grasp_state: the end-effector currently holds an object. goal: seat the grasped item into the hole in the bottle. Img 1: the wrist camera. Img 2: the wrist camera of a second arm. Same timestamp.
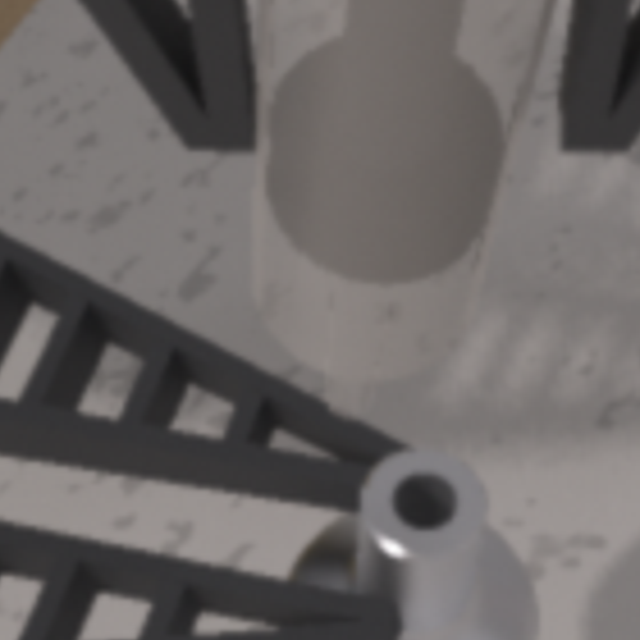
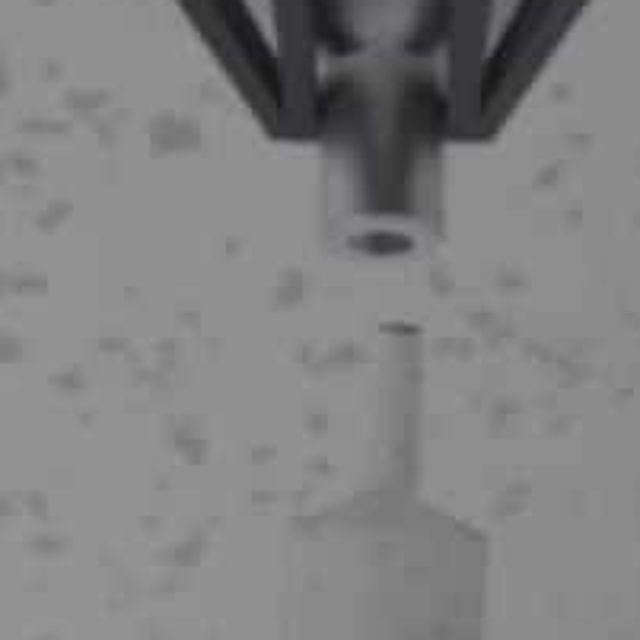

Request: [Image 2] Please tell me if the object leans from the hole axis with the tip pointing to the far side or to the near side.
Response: Near side
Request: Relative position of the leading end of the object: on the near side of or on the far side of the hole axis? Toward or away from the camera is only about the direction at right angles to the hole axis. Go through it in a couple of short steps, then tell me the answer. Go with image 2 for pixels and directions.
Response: Image 2: tip at [399, 328], hole at [382, 243]
Image 1: tip at [348, 397], hole at [424, 501]
Let g be the gap along the axis, d the offset away from image 2's camera, and s the offset to the right in image 2
s ≈ 1.5 mm
In image 2 it looks 6.9 mm out along the axis: 0.94 g + 0.35 d = 6.9
In image 1 it looks -7.7 mm across the axis (right is positive): 0.98 d + 0.18 s = -7.7
Solving: g = 10.4 mm, d = -8.1 mm
Answer: Near side
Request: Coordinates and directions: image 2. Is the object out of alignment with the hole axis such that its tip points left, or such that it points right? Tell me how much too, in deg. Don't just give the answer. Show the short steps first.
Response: Tip at [399, 328]
20 mm back along its center line: [385, 565]
If it were straight, that would be at [401, 565]
The difference has a component of 15.3 px left
At about 11.92 px/mm, that's 15.3 / 11.92 = 1.3 mm
Its back end leans asin(1.3 / 20) = 4° that way, so its tip points right
Answer: Right, 4°
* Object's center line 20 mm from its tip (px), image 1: [368, 258]
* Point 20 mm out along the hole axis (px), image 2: [382, 458]
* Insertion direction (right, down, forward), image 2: [0.00, -1.00, 0.06]
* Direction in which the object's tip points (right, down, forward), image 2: [0.06, -1.00, -0.01]
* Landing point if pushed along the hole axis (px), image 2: [399, 209]
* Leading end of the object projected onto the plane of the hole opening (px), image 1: [346, 463]
